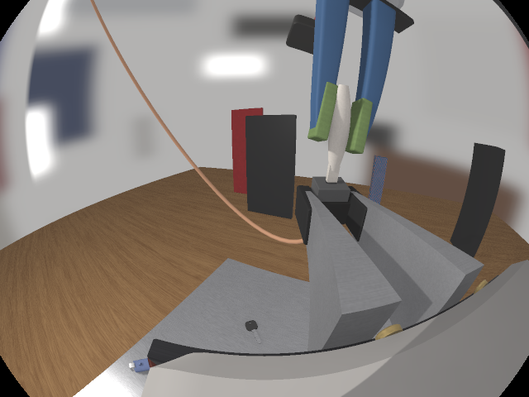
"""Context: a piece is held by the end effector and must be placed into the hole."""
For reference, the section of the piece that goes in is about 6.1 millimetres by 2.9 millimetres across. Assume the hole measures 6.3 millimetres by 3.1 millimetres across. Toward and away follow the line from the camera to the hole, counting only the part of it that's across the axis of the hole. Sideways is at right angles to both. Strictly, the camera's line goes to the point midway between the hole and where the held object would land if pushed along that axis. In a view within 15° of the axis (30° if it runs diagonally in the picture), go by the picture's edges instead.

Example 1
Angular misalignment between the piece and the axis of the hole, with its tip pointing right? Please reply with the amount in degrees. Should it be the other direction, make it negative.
0
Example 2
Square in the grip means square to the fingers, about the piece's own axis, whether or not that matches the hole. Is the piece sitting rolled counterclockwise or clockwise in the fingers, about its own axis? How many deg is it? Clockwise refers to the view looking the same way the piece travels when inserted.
Unclear from this view: somewhere between 24° clockwise and 21° counterclockwise. A closer look or another angle would help.
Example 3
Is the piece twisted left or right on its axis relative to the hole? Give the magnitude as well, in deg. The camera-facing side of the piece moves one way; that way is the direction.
Unclear from this view: probably between 8° left and 36° right. A closer look or another angle would help.
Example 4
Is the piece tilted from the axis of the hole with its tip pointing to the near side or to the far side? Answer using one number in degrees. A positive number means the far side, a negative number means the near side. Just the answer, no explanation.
0
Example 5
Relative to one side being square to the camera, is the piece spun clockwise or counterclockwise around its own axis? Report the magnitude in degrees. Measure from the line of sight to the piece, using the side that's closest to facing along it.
Unclear from this view: somewhere between 11° counterclockwise and 55° counterclockwise. I'd look again from closer, or from another side.
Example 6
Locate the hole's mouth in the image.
x=331, y=182
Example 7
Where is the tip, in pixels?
x=331, y=181
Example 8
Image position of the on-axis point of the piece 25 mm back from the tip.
x=338, y=138
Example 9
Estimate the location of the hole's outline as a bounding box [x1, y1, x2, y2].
[325, 181, 337, 183]
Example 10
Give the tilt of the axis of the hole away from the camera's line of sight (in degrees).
65
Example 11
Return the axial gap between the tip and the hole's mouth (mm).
0.7
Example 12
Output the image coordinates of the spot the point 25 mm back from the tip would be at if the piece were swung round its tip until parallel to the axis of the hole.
x=338, y=138
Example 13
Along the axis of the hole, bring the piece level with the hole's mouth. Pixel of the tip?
x=331, y=182
